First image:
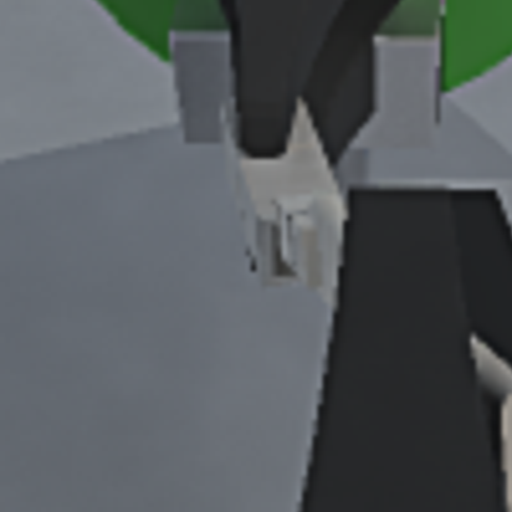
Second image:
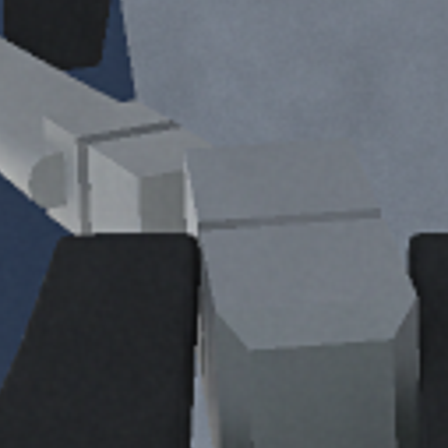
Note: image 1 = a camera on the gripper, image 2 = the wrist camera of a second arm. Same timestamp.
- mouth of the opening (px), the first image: [303, 248]
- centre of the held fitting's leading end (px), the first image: [306, 222]
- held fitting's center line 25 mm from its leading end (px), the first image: [364, 285]
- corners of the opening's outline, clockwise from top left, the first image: [272, 228], [332, 219], [334, 269], [275, 277]
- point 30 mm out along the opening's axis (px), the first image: [372, 440]
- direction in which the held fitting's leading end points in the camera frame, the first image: [-0.22, -0.28, 0.93]
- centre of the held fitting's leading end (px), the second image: [188, 219]
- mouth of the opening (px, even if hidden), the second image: [269, 222]
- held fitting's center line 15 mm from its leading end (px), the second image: [82, 150]
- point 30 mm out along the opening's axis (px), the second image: [224, 64]
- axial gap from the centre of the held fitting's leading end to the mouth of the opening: 1.5 mm
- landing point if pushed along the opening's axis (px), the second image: [189, 229]
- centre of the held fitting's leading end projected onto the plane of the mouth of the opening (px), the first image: [302, 214]
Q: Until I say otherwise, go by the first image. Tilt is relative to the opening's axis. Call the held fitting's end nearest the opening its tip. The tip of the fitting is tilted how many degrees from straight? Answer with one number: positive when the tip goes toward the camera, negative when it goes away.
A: -20°
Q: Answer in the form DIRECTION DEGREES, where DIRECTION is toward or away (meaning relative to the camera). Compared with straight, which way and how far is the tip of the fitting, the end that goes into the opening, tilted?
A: away 20
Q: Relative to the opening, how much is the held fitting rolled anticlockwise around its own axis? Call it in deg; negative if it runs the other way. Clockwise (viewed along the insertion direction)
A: 0
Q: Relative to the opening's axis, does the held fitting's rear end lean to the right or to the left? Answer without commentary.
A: right
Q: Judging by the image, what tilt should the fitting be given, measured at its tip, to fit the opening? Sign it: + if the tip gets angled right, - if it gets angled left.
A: 6°
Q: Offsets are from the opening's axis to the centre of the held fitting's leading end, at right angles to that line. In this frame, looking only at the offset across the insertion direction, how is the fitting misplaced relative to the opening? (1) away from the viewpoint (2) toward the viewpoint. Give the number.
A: 2
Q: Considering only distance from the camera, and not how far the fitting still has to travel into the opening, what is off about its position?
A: It is too close to the camera
